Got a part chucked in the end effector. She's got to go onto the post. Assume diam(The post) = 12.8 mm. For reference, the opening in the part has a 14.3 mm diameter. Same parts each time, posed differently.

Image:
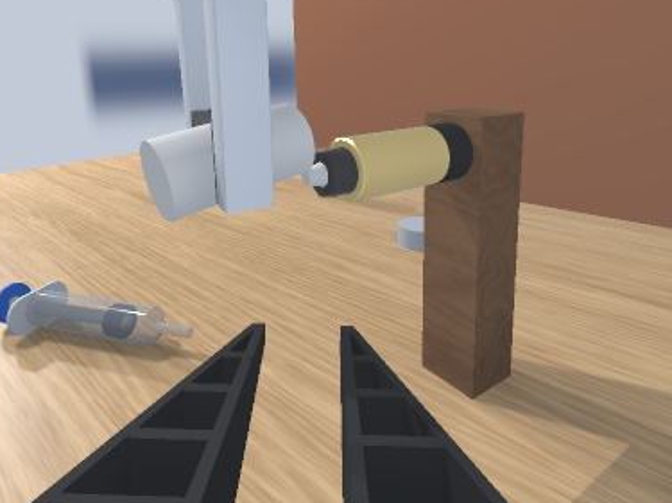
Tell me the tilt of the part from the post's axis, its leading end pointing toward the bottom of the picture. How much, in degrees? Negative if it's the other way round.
-9
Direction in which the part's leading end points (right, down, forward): [0.79, -0.29, 0.54]

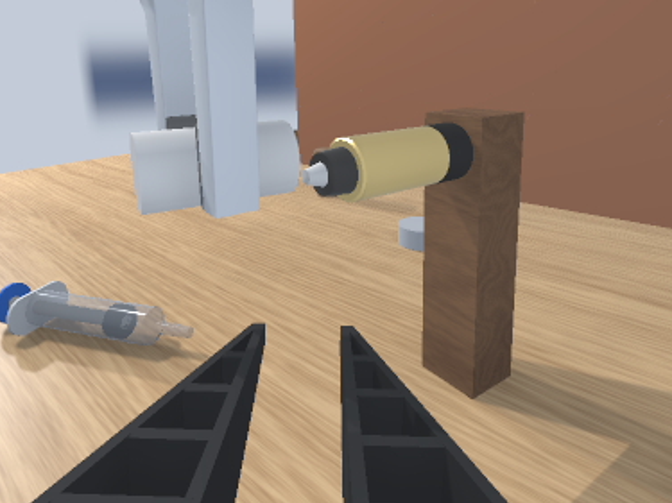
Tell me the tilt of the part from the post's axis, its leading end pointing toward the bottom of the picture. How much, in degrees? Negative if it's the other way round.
2
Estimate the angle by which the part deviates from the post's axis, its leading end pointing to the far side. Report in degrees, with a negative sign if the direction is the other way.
-9
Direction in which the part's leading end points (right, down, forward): [0.90, -0.11, 0.42]

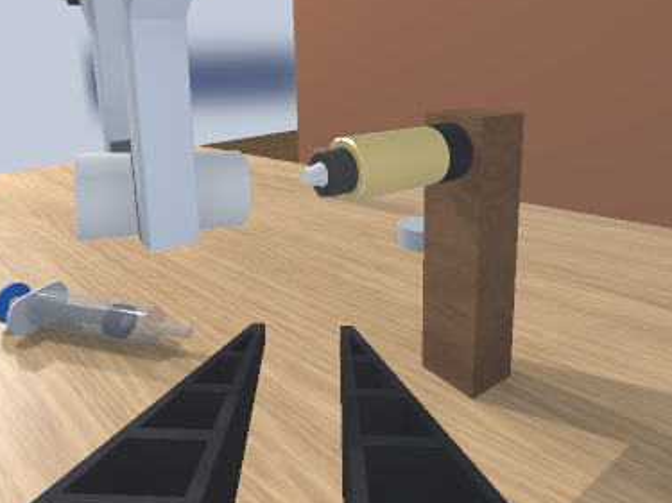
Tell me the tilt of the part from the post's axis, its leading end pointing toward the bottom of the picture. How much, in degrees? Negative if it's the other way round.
7
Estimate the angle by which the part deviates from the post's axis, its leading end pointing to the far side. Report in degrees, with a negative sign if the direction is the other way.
-4
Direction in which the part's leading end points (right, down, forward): [0.87, -0.03, 0.48]

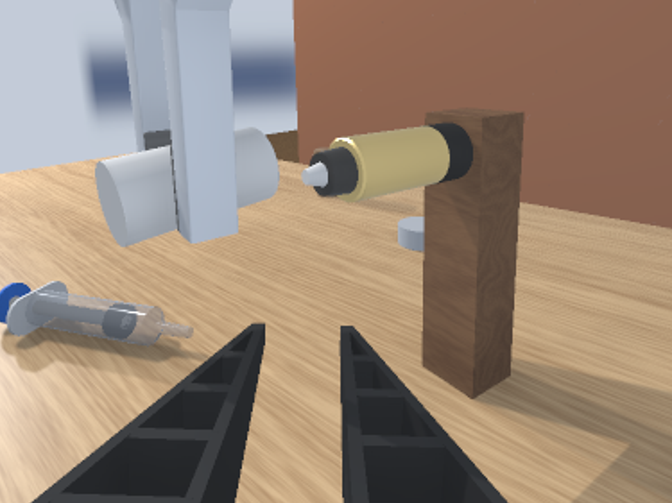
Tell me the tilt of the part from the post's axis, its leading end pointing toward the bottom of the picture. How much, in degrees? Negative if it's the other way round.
-6
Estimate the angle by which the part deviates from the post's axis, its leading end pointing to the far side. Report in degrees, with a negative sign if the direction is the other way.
3
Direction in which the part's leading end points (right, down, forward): [0.77, -0.23, 0.59]

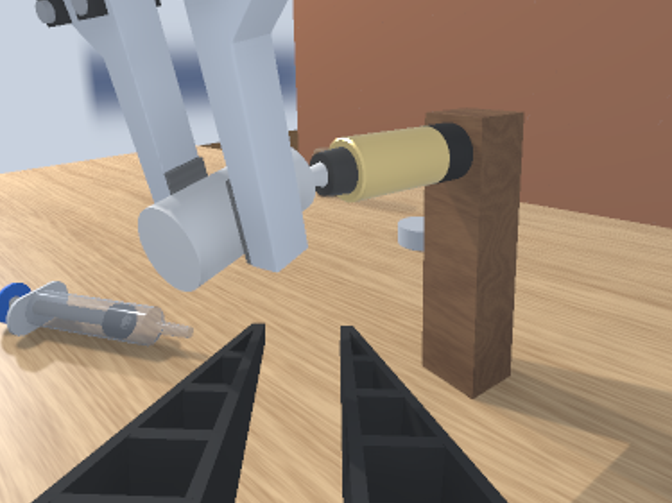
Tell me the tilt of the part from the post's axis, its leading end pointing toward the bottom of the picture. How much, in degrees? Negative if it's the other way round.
-16
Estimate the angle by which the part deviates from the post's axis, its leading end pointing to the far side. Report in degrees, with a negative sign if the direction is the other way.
15
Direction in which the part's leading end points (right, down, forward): [0.58, -0.37, 0.73]

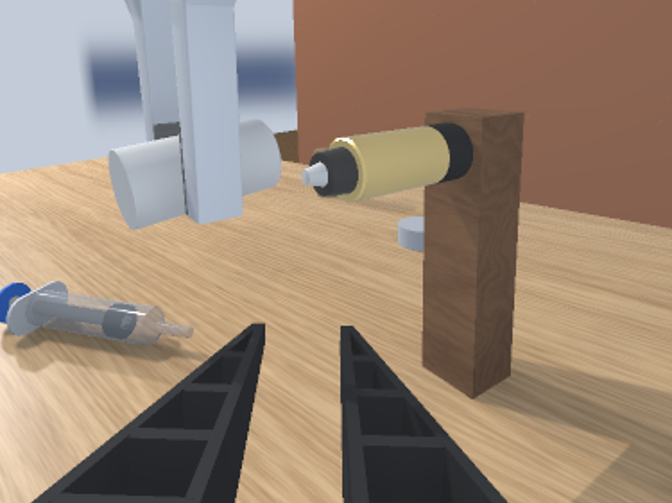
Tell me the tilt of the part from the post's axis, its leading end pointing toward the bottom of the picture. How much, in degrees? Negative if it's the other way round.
-6
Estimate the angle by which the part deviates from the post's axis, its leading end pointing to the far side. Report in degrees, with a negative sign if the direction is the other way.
1
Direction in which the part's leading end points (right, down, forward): [0.79, -0.24, 0.56]

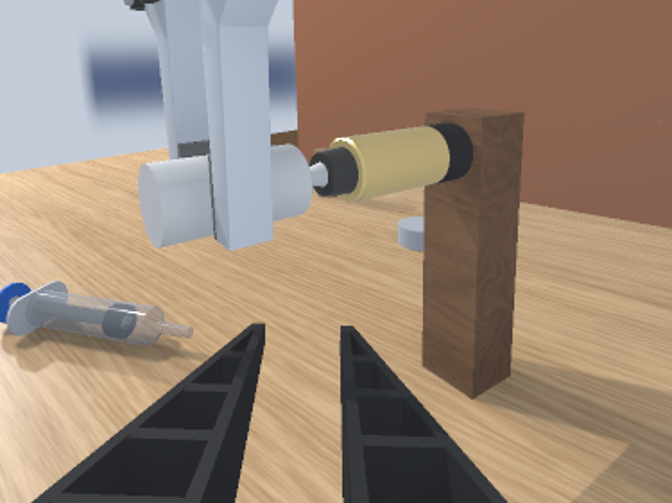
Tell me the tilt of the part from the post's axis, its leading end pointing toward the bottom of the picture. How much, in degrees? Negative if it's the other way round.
0
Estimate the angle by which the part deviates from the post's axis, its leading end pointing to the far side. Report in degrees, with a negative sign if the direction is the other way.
0
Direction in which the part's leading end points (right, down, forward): [0.82, -0.13, 0.55]

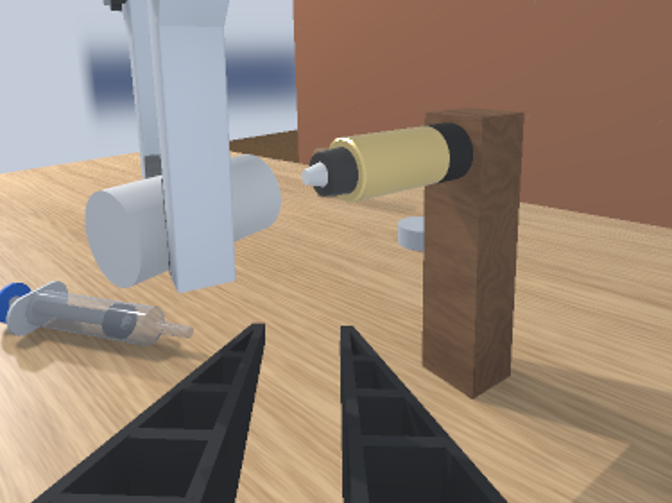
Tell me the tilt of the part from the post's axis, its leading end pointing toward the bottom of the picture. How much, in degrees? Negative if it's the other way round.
-6
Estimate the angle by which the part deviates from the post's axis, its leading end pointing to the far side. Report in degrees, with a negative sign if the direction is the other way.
17
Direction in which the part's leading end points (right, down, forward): [0.61, -0.19, 0.77]
